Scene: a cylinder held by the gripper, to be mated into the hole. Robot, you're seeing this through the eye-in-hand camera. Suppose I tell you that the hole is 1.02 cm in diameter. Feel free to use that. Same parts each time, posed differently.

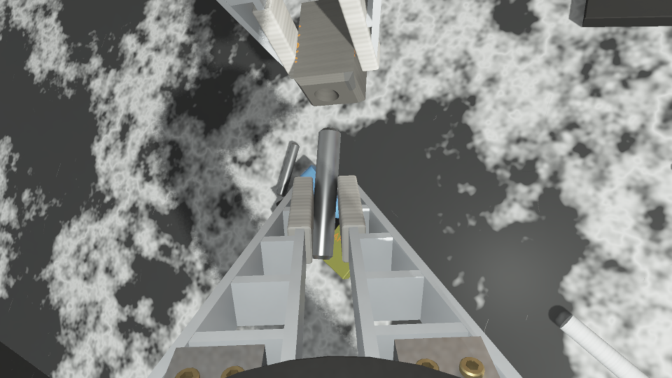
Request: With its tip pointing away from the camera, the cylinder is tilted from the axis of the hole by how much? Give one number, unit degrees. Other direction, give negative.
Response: -9

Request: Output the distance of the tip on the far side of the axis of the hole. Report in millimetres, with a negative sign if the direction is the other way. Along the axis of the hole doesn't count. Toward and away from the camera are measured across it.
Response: -3.1

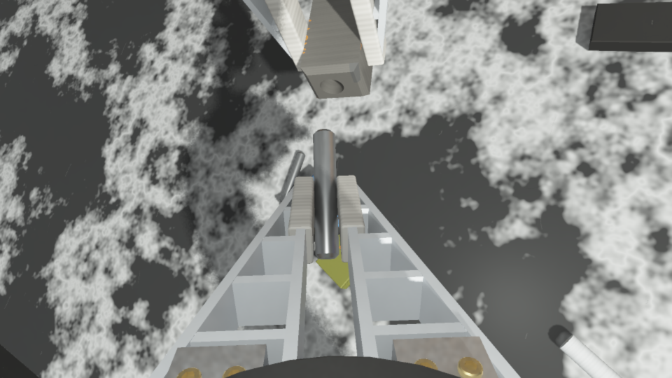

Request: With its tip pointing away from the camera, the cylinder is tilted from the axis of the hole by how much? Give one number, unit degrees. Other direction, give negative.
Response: -5

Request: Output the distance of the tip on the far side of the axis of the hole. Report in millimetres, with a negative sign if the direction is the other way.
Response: -1.4

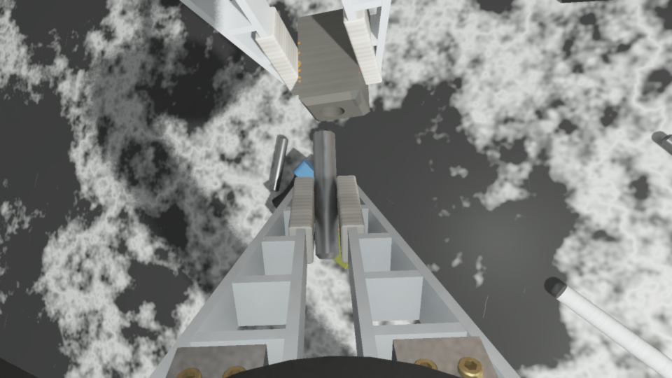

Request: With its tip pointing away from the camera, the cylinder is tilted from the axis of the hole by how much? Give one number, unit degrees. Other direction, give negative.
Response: 2

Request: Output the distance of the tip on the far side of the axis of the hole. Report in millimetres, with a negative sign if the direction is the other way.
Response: -2.9
